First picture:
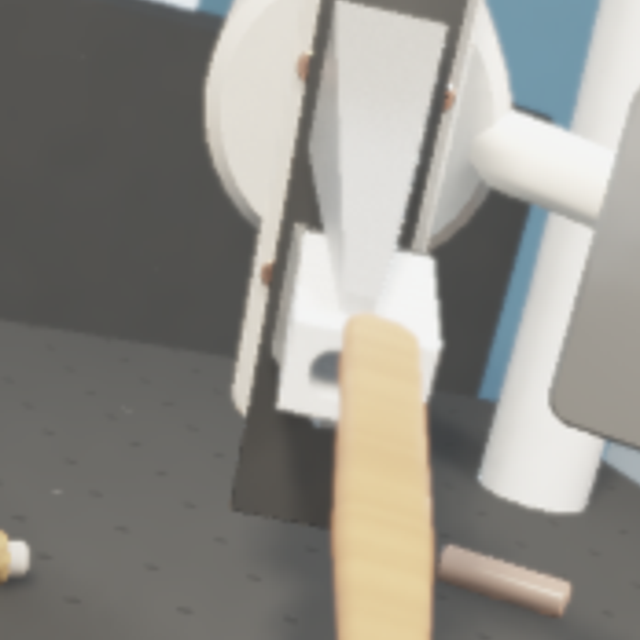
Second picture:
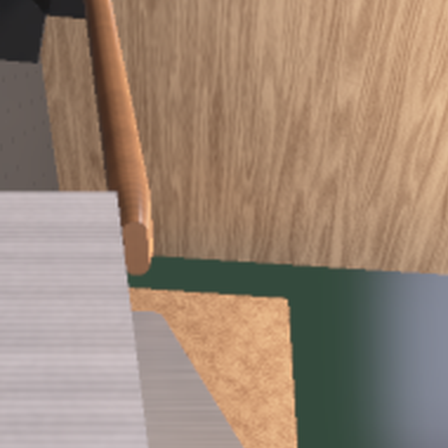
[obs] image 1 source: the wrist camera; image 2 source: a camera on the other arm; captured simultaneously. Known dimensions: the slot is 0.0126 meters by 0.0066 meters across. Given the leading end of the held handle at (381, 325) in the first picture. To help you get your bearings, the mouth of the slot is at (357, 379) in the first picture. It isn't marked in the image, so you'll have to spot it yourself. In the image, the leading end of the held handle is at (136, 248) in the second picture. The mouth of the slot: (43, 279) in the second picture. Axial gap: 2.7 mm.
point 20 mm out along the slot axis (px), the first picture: (356, 441)
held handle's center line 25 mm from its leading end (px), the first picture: (381, 403)
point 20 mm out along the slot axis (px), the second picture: (44, 158)
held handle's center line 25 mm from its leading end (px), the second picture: (114, 113)
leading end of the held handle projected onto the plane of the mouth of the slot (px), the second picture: (138, 267)
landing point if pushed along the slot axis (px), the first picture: (381, 317)

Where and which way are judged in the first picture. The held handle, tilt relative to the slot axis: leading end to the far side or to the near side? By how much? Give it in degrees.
1° to the near side

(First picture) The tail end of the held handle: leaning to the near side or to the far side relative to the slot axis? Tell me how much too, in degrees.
1° to the far side

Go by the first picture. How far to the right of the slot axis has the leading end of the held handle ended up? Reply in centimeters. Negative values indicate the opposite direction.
0.29

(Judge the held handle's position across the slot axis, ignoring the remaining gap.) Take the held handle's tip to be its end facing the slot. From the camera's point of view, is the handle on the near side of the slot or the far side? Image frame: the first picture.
The near side.

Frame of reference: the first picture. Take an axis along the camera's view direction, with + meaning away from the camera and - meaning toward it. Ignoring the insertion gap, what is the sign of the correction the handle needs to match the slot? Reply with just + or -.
+

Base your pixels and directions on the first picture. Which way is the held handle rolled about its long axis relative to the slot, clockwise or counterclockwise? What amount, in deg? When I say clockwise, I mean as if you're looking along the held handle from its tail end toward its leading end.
5° clockwise

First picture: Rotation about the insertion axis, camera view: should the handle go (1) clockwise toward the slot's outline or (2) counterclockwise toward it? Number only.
2
